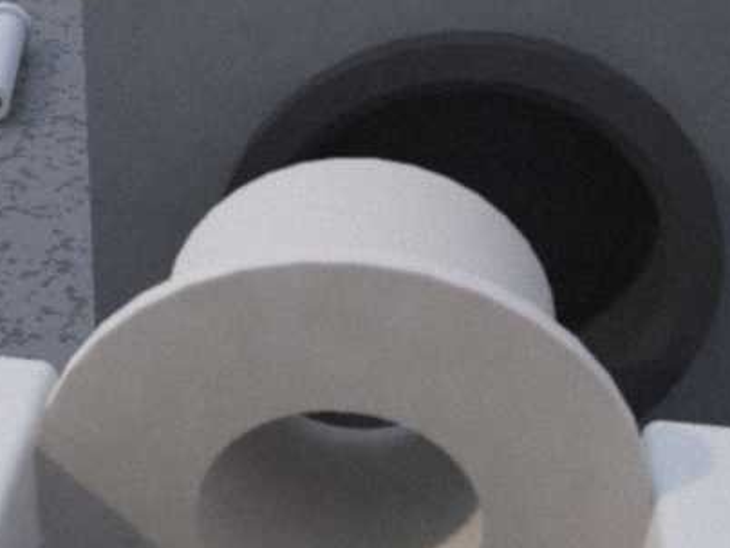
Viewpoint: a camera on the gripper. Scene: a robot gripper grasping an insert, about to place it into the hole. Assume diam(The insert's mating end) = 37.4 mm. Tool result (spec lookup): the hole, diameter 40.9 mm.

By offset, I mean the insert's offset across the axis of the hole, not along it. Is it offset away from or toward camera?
Toward

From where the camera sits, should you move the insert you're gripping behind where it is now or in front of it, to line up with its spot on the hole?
Behind

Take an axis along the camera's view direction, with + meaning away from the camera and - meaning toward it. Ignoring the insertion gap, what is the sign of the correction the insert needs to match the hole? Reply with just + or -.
+

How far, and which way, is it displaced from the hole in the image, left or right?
10.2 mm left
